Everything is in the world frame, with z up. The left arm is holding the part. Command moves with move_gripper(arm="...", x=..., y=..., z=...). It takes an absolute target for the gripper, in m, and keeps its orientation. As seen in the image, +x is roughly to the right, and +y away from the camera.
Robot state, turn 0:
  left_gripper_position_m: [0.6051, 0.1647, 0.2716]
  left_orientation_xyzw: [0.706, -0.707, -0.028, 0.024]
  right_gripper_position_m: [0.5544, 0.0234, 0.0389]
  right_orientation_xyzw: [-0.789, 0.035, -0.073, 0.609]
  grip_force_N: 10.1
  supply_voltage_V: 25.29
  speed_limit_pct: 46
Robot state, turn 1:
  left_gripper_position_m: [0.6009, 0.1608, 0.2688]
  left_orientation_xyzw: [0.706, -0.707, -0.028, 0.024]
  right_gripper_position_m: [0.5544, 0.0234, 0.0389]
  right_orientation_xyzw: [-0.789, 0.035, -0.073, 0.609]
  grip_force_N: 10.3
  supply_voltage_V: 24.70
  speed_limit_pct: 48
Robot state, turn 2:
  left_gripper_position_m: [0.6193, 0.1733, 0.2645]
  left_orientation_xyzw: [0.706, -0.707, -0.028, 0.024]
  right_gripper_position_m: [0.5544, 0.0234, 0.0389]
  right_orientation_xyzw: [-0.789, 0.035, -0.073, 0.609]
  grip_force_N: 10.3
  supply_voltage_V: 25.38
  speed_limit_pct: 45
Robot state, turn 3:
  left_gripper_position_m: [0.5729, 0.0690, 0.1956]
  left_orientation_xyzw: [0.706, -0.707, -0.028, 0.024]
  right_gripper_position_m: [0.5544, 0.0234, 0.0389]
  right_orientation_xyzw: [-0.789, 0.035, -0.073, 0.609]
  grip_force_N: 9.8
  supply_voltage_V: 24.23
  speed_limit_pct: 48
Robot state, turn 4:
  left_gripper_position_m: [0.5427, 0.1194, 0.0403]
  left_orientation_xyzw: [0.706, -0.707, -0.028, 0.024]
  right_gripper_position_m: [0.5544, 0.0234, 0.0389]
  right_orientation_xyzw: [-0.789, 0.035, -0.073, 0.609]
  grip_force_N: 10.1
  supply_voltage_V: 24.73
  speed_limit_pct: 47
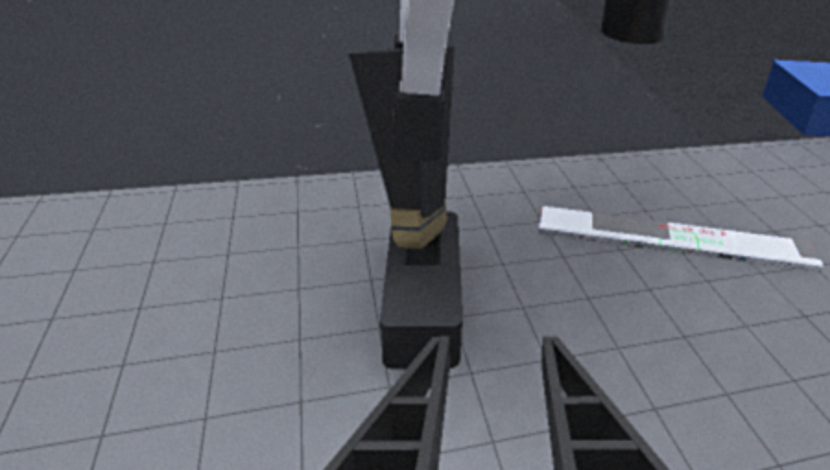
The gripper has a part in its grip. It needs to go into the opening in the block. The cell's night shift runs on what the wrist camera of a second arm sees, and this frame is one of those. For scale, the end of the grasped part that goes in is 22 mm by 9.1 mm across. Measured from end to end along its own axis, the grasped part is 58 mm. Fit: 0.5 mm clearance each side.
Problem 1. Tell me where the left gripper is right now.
[0.5427, 0.1194, 0.0403]

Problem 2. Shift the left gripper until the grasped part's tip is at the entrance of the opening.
move_gripper(arm="left", x=0.5431, y=0.1223, z=0.0362)
